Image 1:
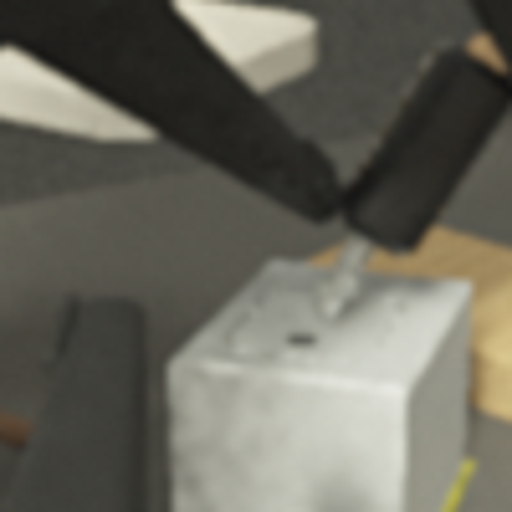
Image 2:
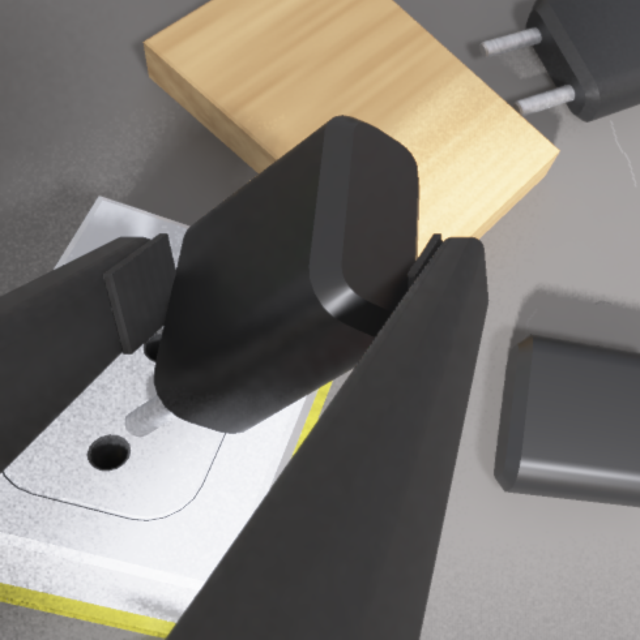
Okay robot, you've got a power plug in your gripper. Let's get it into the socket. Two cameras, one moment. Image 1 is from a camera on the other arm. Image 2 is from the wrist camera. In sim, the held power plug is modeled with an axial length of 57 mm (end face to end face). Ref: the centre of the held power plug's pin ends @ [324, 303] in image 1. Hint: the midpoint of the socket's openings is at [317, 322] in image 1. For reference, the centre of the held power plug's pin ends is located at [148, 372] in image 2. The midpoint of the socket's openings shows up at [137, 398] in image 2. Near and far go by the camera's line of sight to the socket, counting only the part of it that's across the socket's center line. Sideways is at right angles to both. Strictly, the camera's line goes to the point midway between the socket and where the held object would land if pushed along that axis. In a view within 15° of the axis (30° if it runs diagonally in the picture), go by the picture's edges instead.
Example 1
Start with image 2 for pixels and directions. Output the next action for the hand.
Tilt the power plug's back end 32.5° to the left, pivoting on its leading end. Twist it 11.4° clockwise, as seen from its back end. Move the power plug 2 mm to the left and 3 mm nearer to the camera. Then push it straight in.
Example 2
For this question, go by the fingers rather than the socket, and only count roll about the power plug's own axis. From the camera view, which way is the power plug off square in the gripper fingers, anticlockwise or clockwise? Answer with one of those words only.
anticlockwise
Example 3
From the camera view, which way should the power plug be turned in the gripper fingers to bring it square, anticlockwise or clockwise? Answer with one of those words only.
clockwise
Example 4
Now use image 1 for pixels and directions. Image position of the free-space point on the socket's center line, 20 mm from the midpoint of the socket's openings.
[317, 225]
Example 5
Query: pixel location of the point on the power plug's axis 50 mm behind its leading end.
[463, 87]
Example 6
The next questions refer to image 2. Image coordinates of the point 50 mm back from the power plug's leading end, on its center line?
[351, 235]
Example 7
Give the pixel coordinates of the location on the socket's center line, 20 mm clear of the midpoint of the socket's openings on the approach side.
[129, 352]
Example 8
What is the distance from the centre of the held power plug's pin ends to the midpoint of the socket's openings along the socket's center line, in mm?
3 mm
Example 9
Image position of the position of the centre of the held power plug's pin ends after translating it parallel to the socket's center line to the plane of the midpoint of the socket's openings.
[149, 378]
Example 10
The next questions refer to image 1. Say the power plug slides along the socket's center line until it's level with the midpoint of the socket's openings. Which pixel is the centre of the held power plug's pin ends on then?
[324, 316]
